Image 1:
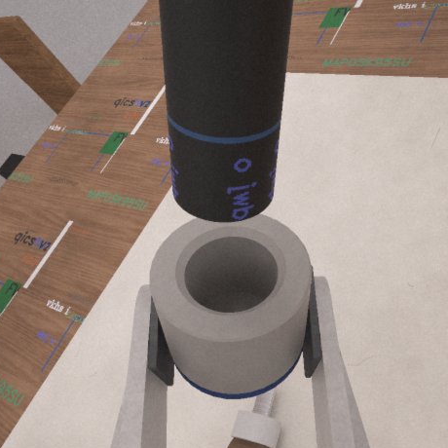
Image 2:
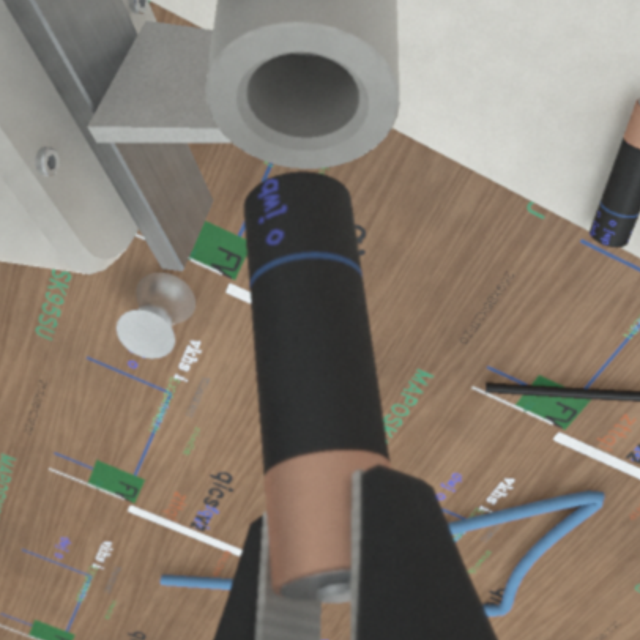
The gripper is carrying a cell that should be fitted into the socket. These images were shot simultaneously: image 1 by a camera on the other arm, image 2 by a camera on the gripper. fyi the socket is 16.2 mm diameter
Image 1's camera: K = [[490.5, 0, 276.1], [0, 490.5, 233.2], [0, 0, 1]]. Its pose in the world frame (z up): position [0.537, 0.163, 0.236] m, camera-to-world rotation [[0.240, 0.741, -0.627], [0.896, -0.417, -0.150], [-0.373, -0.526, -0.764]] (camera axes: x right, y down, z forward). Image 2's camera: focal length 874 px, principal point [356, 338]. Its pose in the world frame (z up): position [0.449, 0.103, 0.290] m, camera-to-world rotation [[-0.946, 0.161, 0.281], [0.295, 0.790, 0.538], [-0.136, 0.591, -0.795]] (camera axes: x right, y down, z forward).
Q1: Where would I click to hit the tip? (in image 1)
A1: [223, 191]

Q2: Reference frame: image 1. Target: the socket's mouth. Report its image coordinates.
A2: [230, 267]

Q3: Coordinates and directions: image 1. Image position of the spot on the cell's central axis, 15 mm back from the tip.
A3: [225, 94]

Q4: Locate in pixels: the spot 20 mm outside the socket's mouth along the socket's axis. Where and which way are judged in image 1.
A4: [222, 182]

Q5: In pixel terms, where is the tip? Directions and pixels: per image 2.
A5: [297, 203]

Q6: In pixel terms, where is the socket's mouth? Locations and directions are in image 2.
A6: [302, 104]

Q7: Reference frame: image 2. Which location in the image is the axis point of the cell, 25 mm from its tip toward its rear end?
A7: [316, 373]

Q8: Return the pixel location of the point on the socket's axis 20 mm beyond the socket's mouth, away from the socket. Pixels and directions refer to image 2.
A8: [297, 213]

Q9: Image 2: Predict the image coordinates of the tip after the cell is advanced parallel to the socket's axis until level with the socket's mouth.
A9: [302, 104]

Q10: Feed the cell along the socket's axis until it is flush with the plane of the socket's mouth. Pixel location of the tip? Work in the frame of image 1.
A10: [231, 267]

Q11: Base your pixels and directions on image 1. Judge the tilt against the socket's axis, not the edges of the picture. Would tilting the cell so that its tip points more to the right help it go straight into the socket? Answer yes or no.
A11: yes

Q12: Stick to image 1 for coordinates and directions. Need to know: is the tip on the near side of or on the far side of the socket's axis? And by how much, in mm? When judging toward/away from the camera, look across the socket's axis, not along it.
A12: 0 mm

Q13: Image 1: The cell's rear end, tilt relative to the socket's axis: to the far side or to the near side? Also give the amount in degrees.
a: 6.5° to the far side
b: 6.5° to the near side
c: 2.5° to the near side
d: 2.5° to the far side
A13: a

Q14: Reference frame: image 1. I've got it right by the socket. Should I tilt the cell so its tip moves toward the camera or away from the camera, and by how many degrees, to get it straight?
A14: Tip away from the camera, 6.5°

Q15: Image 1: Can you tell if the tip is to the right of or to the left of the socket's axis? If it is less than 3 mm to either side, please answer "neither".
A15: neither

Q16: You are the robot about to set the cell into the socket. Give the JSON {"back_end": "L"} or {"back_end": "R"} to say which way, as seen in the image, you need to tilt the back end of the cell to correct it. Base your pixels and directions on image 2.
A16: {"back_end": "L"}

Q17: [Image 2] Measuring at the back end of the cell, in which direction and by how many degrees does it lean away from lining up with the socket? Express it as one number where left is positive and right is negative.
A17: -7.7°
